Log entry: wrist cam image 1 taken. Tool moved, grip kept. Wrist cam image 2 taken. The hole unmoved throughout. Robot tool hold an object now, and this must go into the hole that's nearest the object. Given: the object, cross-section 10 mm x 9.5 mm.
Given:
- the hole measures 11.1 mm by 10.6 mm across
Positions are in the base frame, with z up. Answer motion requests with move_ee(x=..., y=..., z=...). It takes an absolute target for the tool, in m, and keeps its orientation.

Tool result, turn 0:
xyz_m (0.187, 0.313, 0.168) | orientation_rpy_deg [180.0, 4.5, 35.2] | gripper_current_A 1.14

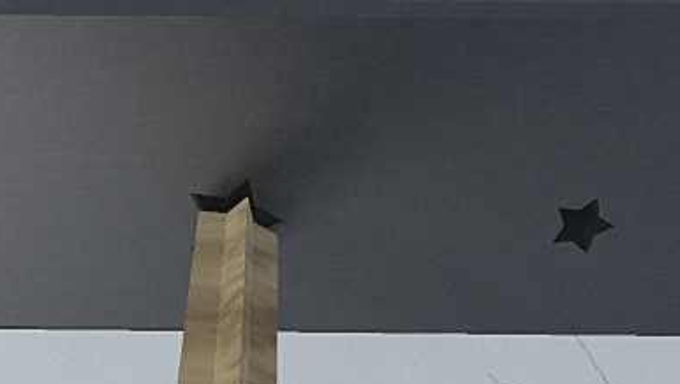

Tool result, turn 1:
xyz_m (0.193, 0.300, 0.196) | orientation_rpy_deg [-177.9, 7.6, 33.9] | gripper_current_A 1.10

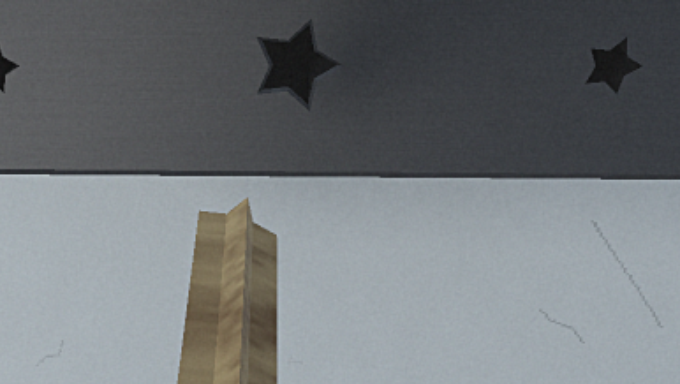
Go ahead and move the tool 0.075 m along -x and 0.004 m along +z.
move_ee(x=0.118, y=0.300, z=0.200)
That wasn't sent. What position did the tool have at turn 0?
(0.187, 0.313, 0.168)
